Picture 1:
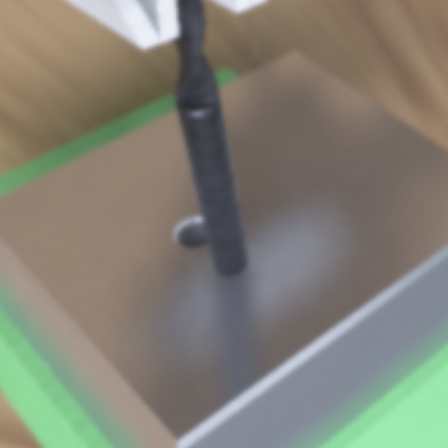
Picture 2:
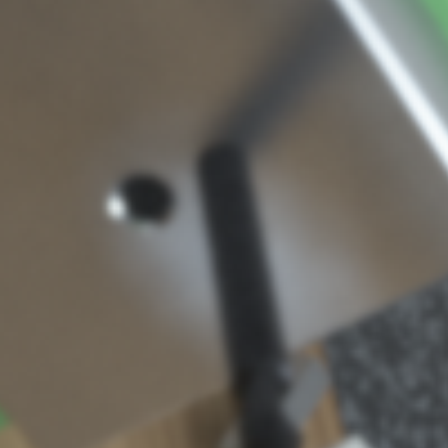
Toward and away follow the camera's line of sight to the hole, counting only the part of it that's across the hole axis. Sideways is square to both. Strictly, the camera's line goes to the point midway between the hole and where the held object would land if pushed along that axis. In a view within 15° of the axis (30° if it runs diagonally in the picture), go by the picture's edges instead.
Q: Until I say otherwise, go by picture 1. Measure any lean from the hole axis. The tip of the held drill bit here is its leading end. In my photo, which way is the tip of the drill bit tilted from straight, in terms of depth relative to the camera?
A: Away from the camera
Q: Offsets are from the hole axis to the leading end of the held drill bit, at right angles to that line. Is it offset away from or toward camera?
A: Toward
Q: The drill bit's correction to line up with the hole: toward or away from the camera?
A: Away
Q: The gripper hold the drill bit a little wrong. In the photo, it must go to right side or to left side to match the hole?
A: Left side
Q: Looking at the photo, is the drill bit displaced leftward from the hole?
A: No
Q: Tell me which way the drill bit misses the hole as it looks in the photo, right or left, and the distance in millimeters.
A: Right, 4 millimeters
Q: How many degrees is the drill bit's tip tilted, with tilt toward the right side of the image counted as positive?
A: 3°
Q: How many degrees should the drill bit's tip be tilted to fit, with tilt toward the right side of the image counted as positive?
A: -3°
